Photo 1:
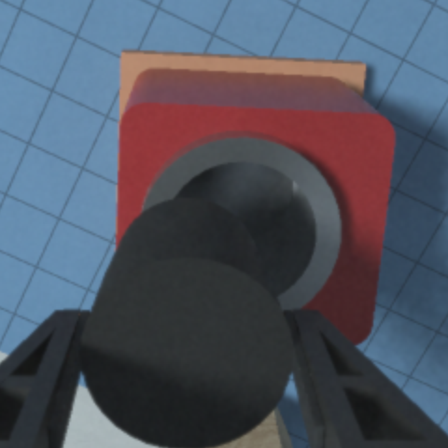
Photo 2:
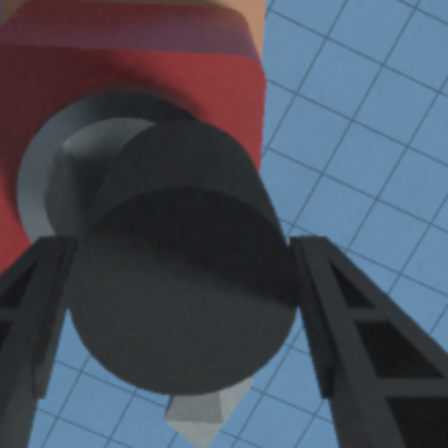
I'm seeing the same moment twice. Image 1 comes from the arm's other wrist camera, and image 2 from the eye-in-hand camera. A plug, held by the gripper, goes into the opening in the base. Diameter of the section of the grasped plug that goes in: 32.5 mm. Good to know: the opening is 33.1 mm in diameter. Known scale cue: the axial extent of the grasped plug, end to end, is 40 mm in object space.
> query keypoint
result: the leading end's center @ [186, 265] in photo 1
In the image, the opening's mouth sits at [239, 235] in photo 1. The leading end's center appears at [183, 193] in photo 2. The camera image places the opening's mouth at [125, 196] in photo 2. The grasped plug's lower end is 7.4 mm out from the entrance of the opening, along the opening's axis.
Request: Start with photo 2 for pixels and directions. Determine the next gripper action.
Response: Shift the plug 0.0111 m to the left and 0.0049 m further from the camera. Then push it straight in.
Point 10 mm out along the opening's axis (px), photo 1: [243, 252]
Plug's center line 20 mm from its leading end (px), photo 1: [186, 306]
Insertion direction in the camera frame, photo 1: [0.00, -0.26, 0.97]
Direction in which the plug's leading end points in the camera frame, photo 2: [0.00, -0.26, 0.97]
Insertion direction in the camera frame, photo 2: [0.00, -0.26, 0.97]
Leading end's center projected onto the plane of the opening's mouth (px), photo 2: [183, 178]
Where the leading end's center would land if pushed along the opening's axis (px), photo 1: [186, 252]
